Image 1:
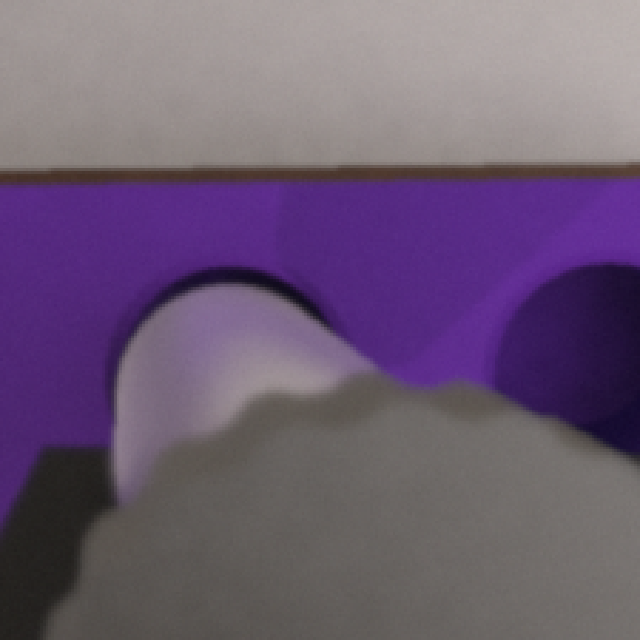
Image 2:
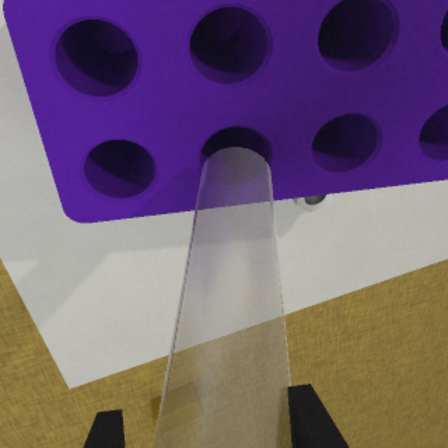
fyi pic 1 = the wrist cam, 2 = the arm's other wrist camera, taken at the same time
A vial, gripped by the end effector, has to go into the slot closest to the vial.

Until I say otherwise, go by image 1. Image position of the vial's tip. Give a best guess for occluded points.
(230,397)
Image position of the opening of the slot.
(231,381)
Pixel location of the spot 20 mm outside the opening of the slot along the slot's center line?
(209,403)
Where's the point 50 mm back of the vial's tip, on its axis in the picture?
(267,473)
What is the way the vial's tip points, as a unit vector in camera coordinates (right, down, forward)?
[-0.18, -0.20, 0.96]
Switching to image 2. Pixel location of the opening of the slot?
(234,159)
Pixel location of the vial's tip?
(236,175)
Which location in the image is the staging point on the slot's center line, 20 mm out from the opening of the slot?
(243,189)
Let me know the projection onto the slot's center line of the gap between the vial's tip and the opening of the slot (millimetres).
11.5 mm
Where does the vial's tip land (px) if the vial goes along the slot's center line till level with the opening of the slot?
(231,158)
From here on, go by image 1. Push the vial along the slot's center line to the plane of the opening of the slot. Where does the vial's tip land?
(242,385)
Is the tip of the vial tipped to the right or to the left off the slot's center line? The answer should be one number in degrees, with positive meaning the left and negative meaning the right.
+11
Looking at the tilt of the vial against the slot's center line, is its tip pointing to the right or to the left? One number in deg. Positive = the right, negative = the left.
-11
